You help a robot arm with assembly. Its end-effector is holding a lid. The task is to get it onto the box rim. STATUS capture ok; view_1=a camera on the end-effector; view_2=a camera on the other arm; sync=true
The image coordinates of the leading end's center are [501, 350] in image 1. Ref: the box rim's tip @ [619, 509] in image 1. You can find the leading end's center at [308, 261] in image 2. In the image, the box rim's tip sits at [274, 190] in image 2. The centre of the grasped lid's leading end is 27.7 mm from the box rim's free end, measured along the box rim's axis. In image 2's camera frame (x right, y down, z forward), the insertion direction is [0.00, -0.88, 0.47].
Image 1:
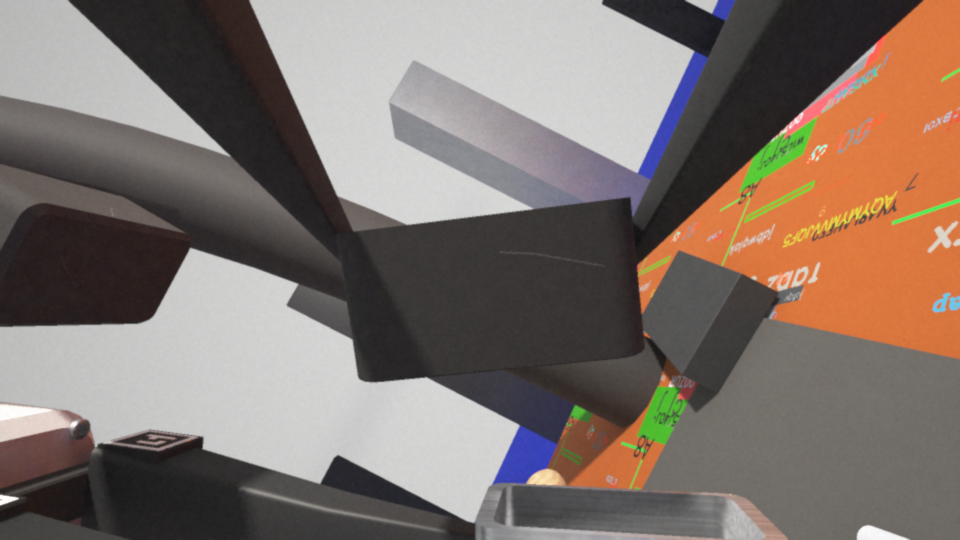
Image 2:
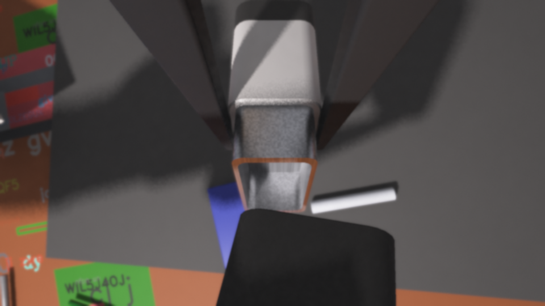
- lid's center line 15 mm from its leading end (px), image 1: [492, 278]
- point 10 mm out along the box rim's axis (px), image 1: [619, 453]
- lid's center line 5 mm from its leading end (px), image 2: [305, 282]
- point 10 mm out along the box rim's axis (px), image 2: [274, 218]
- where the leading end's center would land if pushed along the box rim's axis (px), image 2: [303, 161]
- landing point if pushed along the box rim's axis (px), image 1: [500, 488]

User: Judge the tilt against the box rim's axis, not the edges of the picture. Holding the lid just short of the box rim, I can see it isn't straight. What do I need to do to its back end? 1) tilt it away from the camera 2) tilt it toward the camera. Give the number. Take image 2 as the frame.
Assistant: 1

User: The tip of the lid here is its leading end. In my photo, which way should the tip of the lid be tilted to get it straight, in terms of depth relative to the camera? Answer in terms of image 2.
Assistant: Toward the camera

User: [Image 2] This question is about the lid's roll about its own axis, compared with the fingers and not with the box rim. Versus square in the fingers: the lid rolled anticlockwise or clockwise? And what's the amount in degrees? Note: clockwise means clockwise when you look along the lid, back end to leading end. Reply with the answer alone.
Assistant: clockwise, 4.1°

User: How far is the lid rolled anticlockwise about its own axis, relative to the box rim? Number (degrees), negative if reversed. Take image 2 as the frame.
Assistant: +2.4

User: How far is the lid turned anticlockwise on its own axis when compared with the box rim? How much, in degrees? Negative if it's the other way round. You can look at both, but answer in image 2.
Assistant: +2.4

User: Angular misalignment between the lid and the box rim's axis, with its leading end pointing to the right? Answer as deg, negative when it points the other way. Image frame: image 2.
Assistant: +10.5

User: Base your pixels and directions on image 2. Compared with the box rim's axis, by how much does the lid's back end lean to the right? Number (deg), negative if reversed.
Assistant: -10.5

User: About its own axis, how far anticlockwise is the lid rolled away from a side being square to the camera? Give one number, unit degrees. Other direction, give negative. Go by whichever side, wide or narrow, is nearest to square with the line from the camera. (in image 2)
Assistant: -1.1

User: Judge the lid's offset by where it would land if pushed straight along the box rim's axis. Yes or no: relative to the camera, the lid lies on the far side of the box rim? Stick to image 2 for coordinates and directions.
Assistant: No

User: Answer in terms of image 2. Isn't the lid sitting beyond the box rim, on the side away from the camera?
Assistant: No

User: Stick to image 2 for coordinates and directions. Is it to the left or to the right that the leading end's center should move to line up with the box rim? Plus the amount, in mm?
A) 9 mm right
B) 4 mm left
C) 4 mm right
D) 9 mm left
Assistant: D

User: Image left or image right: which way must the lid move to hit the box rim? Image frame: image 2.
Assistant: Image left

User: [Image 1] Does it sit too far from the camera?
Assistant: Yes.

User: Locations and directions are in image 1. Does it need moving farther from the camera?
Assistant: No.
